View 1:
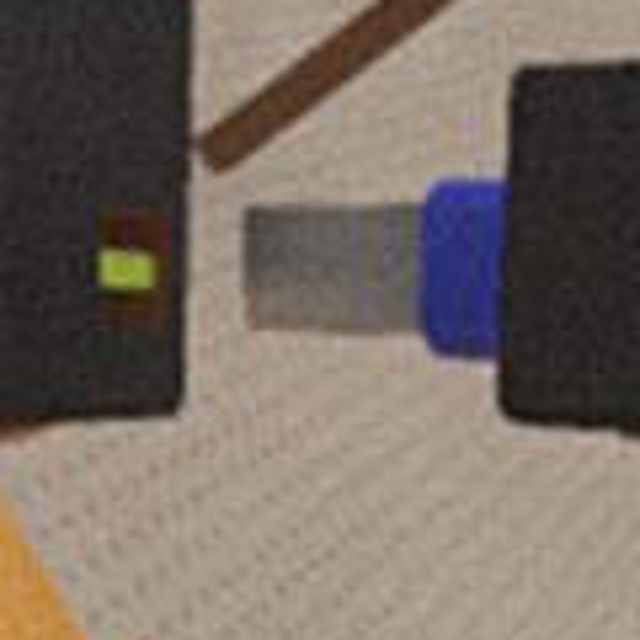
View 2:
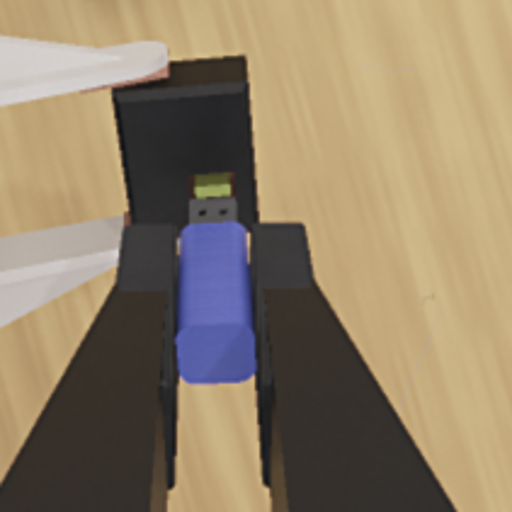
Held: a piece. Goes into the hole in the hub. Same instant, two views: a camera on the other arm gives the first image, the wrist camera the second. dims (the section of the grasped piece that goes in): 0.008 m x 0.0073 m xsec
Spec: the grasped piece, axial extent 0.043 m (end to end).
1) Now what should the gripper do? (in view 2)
It's lined up and straight, so push it straight in.
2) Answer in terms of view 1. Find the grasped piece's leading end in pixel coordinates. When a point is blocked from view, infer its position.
(269, 272)
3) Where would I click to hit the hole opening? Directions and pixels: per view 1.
(136, 270)
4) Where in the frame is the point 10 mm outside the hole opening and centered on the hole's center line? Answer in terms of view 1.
(276, 270)
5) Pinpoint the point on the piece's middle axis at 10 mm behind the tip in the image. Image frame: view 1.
(421, 272)
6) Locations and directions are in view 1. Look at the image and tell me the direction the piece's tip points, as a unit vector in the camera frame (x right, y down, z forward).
[-0.88, 0.03, 0.48]
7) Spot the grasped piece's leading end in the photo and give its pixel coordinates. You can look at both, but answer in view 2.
(214, 216)
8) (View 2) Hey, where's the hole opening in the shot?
(213, 193)
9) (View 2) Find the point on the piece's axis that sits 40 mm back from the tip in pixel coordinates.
(216, 342)
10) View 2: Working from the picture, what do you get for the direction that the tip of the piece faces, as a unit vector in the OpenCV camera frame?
[-0.03, -0.53, 0.85]
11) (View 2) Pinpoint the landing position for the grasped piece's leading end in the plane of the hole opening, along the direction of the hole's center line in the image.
(213, 193)
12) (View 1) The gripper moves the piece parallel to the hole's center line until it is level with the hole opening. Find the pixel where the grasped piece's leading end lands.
(137, 271)
